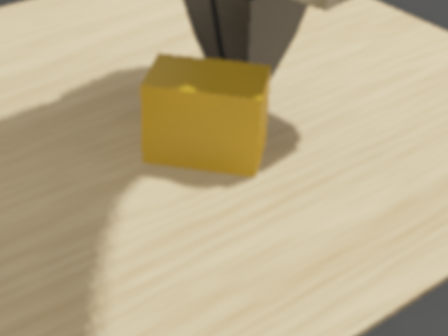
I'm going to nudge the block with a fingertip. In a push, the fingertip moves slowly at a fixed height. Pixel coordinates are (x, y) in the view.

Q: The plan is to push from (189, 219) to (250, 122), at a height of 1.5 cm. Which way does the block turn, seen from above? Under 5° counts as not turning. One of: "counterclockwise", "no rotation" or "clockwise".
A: counterclockwise
